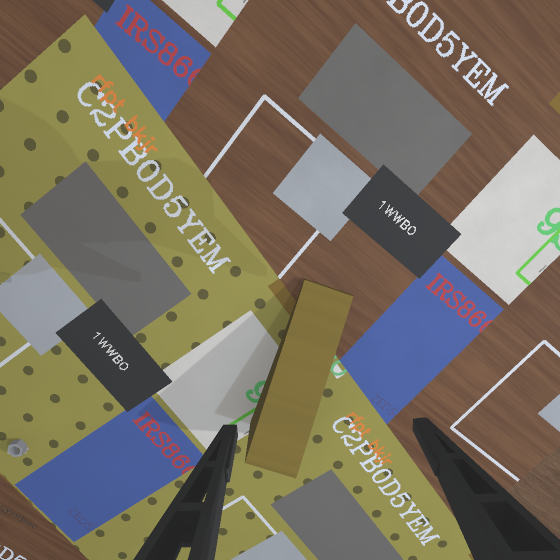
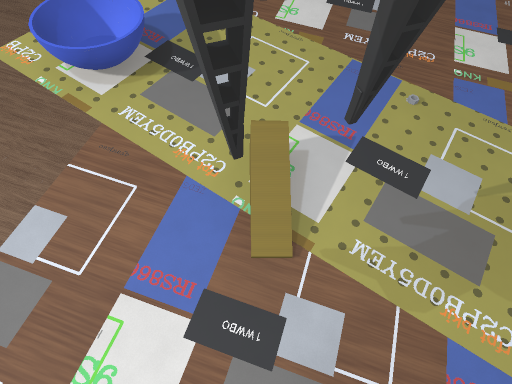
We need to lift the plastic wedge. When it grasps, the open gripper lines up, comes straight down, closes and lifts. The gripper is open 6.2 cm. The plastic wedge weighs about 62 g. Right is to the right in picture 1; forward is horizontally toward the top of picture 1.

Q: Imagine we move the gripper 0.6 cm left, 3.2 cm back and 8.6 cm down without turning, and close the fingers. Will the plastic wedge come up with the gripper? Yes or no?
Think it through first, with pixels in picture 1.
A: Open fingertips: (245, 387) and (352, 384)
Their height above the table: 2.3 cm
Way in: clear.
The fingers overlap it by 0.3 cm from their tips.
They meet a corner or a slope.
That's too steep for friction to hold.
Answer: No

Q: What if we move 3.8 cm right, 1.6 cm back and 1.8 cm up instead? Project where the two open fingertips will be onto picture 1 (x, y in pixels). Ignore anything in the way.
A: (349, 507) and (543, 501)

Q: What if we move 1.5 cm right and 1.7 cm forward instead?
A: (280, 387) and (461, 381)

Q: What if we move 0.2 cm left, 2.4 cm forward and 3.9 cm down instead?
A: (241, 327) and (384, 321)
